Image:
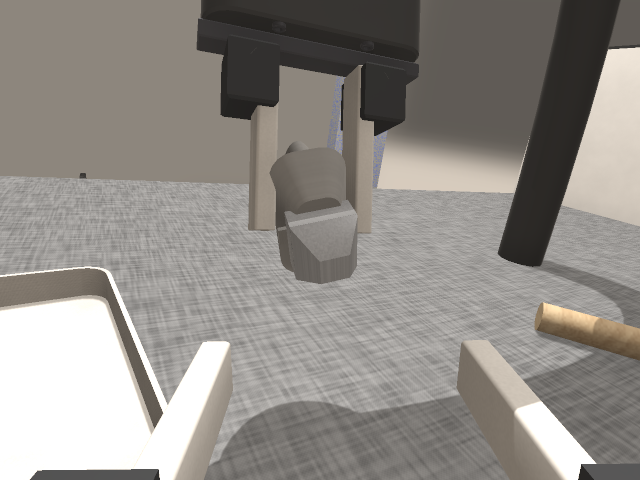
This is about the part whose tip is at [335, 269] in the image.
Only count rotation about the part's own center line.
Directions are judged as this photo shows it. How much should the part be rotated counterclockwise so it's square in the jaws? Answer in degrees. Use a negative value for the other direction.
-16
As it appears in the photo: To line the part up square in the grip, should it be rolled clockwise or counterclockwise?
clockwise
